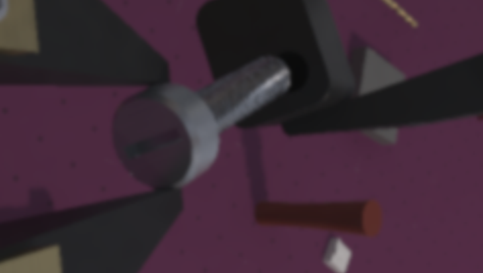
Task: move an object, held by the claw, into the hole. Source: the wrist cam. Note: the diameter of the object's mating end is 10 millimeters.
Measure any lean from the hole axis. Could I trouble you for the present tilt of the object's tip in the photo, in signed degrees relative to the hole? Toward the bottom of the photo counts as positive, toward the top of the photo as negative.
-17°

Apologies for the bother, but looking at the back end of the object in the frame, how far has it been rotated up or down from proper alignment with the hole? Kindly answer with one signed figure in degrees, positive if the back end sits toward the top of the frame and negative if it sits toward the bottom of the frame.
-17°

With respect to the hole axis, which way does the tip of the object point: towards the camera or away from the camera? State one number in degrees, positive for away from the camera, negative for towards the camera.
-7

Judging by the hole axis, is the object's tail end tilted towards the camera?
no

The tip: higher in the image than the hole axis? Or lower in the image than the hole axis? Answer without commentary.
lower
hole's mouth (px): (288, 72)
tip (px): (271, 75)
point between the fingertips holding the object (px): (167, 136)
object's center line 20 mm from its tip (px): (231, 98)
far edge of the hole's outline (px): (269, 69)
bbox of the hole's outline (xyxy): [269, 51, 308, 92]
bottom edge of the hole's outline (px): (286, 92)
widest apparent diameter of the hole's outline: 42 px
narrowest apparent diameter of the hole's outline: 40 px
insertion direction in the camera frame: [0.23, -0.03, 0.97]
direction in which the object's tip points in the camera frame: [0.36, -0.30, 0.88]
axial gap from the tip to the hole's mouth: 12.0 mm
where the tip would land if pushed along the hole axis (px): (286, 77)
